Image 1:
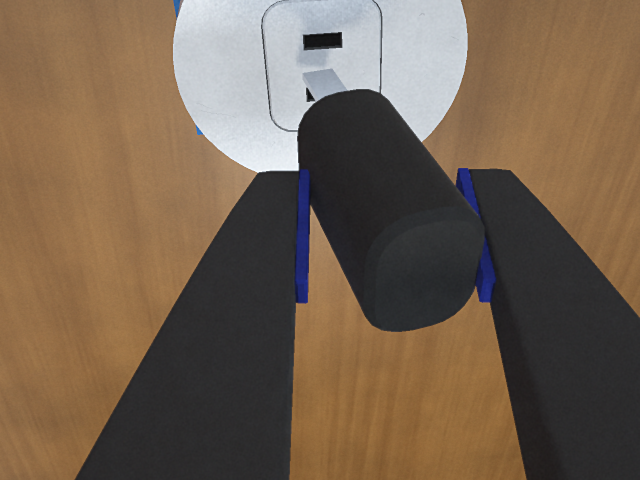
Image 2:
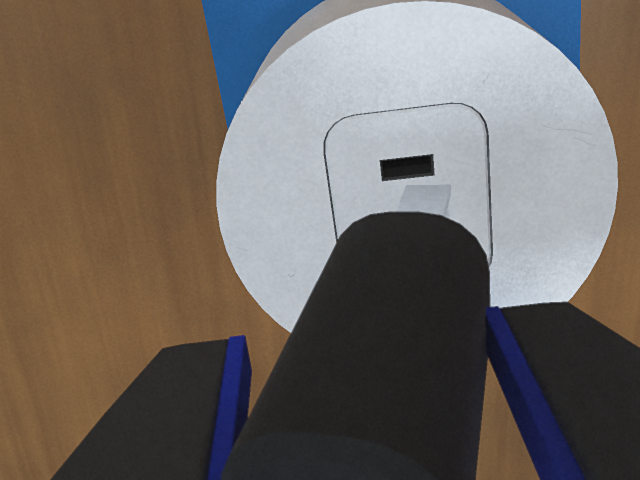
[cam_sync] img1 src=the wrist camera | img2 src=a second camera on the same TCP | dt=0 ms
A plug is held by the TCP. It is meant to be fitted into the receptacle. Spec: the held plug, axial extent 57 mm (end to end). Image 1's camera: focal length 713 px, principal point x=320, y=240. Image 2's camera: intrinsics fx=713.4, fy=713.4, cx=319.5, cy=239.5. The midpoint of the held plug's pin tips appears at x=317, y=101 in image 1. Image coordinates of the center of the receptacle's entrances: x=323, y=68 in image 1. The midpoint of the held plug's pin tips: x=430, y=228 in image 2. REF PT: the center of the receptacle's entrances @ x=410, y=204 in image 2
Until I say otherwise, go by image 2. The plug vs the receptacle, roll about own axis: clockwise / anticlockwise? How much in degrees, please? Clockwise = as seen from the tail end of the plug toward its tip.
1.4 degrees clockwise
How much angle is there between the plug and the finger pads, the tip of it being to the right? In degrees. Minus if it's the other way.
17.2
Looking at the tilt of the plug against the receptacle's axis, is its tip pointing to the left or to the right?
right
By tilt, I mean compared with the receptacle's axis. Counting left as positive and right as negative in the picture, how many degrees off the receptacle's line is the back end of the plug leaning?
12.7°
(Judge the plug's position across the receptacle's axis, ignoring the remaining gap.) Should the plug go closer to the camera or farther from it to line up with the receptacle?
Farther
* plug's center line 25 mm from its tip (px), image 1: x=356, y=164
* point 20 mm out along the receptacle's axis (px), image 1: x=331, y=115
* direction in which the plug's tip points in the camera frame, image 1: [-0.29, -0.61, 0.74]
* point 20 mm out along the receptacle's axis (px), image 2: x=420, y=262
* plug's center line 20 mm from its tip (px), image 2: x=409, y=302
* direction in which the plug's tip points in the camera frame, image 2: [0.26, -0.47, 0.84]
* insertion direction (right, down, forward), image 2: [0.05, -0.44, 0.89]
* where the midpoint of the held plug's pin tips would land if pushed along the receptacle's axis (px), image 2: x=424, y=196
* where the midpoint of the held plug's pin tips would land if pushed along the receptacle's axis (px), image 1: x=313, y=73
